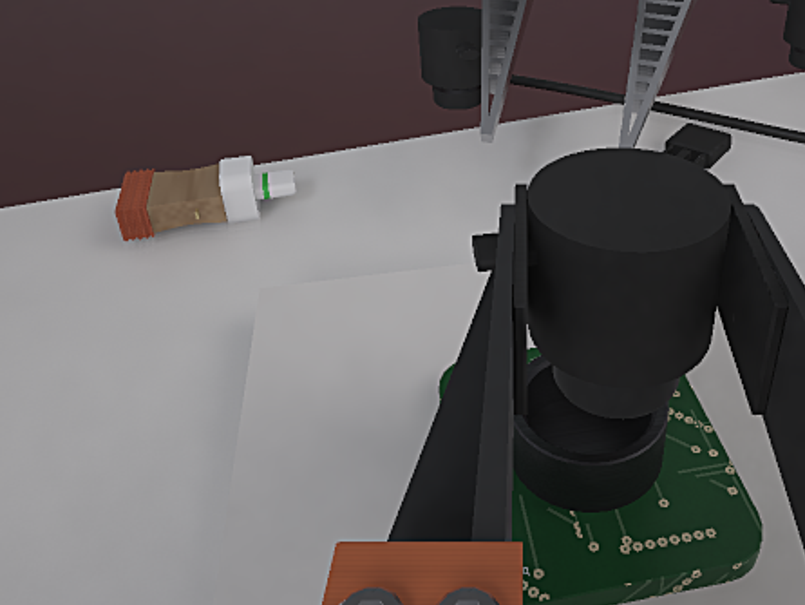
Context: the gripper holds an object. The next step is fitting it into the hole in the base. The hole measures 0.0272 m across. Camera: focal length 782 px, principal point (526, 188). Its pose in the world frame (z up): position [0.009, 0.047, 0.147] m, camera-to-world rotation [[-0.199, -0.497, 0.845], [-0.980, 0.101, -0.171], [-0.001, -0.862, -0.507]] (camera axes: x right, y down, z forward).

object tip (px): (615, 373)
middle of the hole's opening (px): (587, 399)
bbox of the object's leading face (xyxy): [555, 333, 675, 418]
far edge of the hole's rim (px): (591, 354)
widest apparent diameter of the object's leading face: 120 px
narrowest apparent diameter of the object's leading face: 84 px
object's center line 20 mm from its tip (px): (620, 293)
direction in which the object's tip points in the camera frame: [0.00, 0.86, 0.51]
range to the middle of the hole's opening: 17.0 cm
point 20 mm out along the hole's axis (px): (591, 325)
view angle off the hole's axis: 45 deg
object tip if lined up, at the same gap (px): (590, 360)
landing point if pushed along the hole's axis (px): (612, 412)
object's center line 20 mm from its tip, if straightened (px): (621, 293)

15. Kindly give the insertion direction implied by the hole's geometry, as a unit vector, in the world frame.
[0.00, 0.00, -1.00]

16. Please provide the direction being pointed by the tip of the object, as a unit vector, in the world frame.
[0.00, 0.00, -1.00]

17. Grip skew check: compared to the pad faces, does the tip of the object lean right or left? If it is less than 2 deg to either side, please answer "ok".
ok

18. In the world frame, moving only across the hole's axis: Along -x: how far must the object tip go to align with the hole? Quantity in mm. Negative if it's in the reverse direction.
-4.7

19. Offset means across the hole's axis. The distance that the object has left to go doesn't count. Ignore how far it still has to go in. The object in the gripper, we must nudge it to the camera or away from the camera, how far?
Away from the camera, 3.2 mm.

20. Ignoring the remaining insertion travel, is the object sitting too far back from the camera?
No.
